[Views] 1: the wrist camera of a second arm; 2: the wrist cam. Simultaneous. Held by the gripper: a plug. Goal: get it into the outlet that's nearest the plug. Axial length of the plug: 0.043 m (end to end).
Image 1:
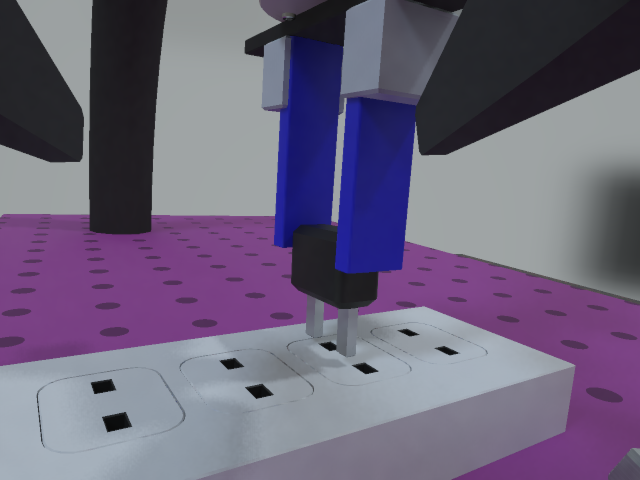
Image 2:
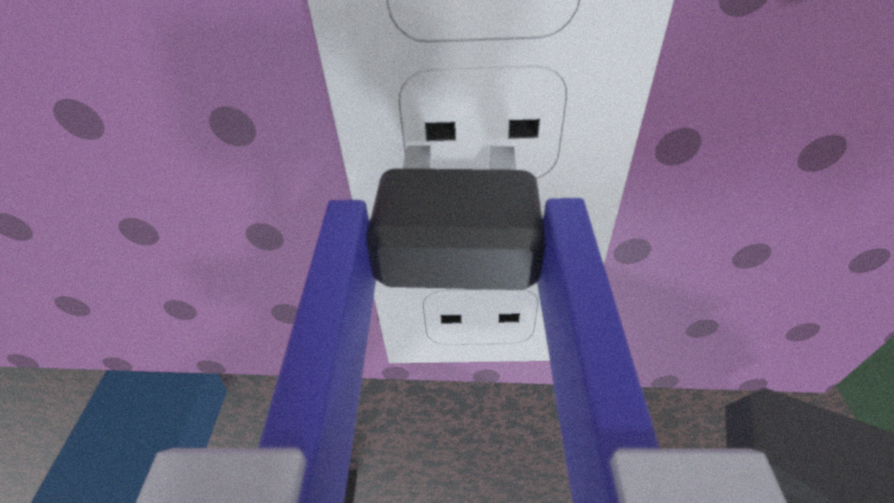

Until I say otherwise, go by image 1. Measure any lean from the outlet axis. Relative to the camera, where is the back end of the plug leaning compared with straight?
Away from the camera
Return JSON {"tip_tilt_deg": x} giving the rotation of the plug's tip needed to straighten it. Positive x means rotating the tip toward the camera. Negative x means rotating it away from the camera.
{"tip_tilt_deg": -2}
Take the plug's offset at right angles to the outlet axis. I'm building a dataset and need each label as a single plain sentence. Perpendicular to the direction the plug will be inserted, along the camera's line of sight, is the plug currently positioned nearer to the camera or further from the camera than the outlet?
It is positioned further from the camera.
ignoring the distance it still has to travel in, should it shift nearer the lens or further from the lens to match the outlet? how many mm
nearer the lens, 2 mm
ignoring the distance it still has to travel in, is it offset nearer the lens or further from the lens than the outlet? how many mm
further from the lens, 2 mm
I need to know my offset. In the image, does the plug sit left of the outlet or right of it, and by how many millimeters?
Left of it, 7 mm
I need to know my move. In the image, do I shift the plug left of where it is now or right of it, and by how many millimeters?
Right of it, 7 mm
